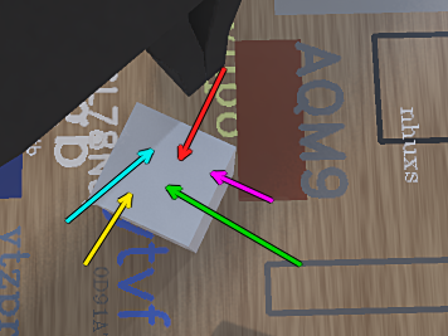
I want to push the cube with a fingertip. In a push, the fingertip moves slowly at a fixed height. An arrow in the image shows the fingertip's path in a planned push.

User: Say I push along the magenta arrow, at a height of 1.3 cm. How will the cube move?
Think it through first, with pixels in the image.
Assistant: The push goes from [271, 200] to [213, 173].
In the image, it goes mostly left.
The center of mass is at [169, 185]. Projected to the push's height, it's at [171, 189].
The push's line passes above the center of mass.
Pushing left, above the center of mass, turns it counterclockwise.
Answer: It slides, and turns counterclockwise by about 15° (seen from above).
